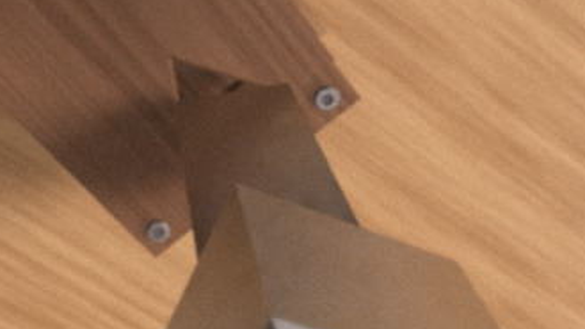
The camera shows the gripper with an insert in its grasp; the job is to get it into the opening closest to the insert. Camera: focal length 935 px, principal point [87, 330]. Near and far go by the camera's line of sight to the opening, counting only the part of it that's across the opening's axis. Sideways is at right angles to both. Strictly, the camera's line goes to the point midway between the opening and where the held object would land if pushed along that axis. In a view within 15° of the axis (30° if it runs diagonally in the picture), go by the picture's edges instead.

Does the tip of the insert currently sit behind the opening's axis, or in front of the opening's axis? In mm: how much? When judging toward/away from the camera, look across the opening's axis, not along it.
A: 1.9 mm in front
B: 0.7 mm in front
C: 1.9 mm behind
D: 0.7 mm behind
B

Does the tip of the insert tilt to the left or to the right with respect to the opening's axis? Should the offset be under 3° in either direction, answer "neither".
neither
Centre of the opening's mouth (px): [216, 111]
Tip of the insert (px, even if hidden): [232, 122]

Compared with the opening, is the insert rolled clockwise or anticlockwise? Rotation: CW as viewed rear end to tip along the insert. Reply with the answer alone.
Anticlockwise
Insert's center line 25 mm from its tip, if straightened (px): [249, 171]
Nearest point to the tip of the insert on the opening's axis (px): [222, 129]
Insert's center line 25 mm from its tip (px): [246, 168]

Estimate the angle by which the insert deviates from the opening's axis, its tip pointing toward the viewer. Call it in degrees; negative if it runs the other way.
-2

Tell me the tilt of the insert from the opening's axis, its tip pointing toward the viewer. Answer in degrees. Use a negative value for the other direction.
-2
